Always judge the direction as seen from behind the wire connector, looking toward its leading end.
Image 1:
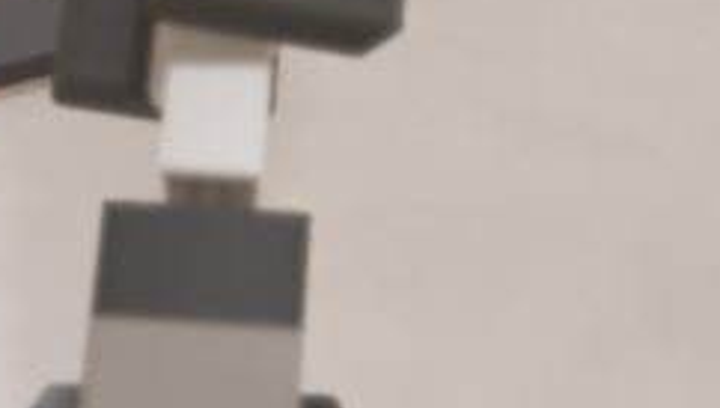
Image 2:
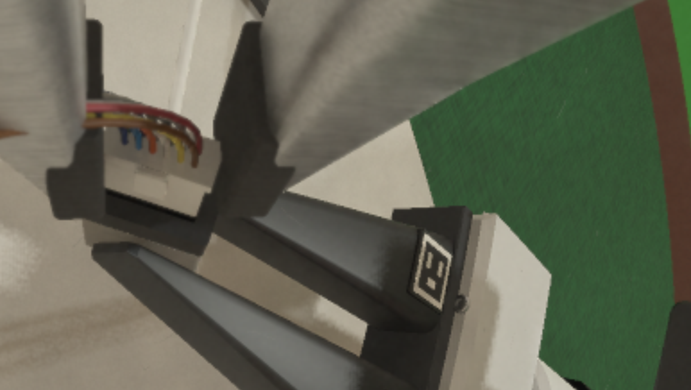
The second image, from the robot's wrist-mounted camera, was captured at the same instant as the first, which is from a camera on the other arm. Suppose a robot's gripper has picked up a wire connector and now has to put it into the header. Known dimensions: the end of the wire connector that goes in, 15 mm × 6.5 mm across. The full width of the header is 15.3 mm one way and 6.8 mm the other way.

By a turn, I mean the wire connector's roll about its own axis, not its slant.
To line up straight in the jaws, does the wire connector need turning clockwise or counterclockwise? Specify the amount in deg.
Counterclockwise, 19.9°
